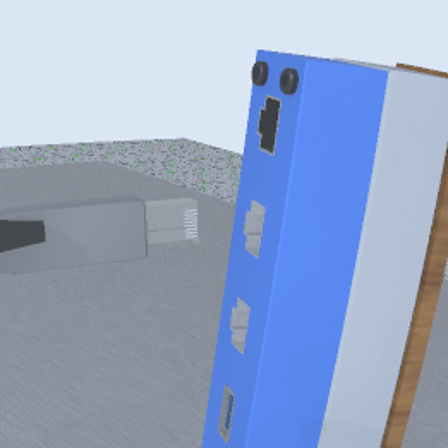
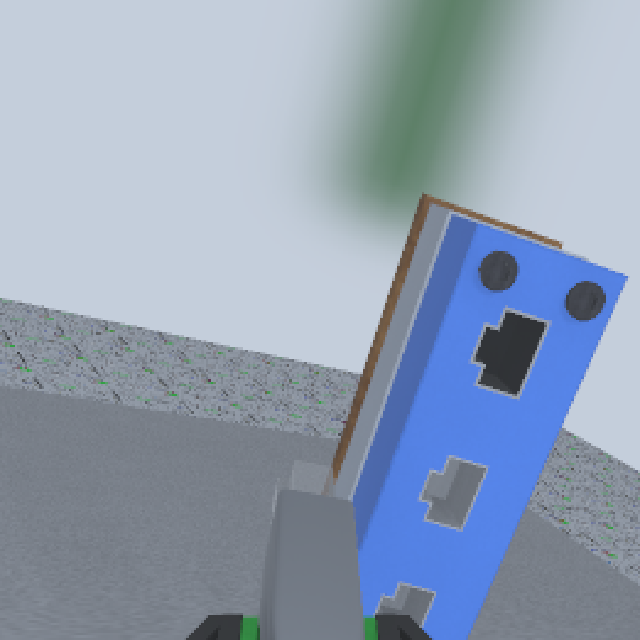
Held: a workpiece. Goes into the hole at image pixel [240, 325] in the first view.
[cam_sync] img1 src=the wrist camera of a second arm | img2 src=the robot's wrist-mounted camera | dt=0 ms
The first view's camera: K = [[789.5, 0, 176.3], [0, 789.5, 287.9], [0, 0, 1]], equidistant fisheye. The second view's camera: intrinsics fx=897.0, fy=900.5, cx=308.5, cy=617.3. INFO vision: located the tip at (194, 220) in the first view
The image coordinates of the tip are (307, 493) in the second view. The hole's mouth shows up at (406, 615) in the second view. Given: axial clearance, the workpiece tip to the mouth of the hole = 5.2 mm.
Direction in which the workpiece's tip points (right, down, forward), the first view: [0.95, -0.12, 0.29]
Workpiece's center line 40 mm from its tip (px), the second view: (306, 629)
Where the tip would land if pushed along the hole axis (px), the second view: (305, 483)
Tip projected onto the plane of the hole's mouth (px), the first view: (212, 221)
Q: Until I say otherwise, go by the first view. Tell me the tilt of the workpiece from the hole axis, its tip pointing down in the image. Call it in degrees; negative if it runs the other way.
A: -6
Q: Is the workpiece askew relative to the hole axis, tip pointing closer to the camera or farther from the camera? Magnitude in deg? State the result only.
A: Closer, 3°
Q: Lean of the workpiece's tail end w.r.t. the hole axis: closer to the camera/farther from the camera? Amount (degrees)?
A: Farther, 3°
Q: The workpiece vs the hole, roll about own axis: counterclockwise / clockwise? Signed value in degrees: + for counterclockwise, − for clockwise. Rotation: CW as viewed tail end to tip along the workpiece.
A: 6
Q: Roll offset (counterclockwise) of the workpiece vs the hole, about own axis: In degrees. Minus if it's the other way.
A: 6
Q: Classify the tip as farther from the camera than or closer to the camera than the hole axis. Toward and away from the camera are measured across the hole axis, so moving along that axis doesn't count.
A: Farther
